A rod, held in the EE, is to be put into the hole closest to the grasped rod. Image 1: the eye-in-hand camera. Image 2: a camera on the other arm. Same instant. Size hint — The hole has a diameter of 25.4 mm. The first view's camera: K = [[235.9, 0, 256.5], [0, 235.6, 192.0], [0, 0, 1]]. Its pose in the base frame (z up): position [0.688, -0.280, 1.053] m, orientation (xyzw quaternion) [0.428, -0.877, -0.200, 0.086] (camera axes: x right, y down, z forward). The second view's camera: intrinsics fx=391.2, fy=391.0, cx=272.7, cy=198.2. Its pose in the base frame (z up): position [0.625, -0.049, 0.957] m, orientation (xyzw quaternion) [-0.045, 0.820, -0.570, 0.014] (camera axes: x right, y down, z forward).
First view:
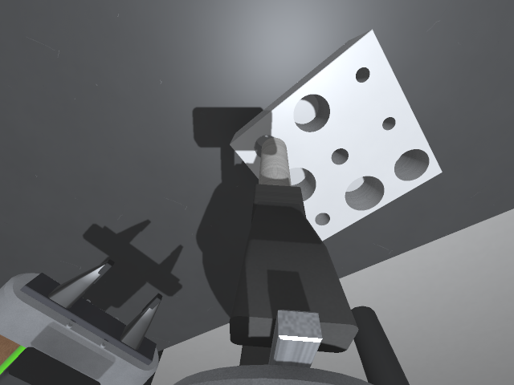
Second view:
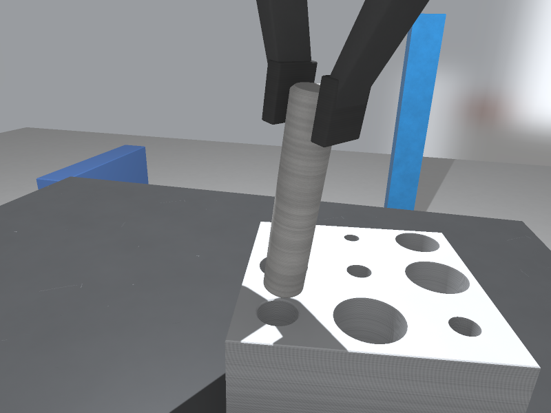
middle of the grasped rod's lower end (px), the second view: (283, 286)

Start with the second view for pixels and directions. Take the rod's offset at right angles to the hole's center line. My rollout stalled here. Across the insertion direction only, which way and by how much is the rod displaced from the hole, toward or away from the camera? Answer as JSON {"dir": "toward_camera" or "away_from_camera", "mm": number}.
{"dir": "away_from_camera", "mm": 7}

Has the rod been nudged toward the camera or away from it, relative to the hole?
Away from it
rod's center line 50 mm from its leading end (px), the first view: (274, 174)
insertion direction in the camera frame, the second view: [-0.03, 0.94, 0.35]
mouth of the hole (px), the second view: (277, 311)
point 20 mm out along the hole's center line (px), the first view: (267, 153)
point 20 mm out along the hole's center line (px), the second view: (278, 283)
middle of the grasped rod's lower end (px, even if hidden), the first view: (274, 148)
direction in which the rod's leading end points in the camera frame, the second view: [-0.12, 0.88, 0.47]
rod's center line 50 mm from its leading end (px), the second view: (294, 215)

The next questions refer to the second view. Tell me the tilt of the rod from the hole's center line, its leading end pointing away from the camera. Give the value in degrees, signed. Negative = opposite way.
7.4

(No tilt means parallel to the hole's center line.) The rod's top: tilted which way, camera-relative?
Toward the camera.
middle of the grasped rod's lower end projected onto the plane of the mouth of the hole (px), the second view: (282, 305)
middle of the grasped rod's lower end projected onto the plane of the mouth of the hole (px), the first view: (273, 145)

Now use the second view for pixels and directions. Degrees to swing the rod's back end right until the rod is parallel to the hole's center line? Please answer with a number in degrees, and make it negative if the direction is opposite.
-5.5

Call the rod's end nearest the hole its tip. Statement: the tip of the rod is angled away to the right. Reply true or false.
false
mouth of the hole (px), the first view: (266, 147)
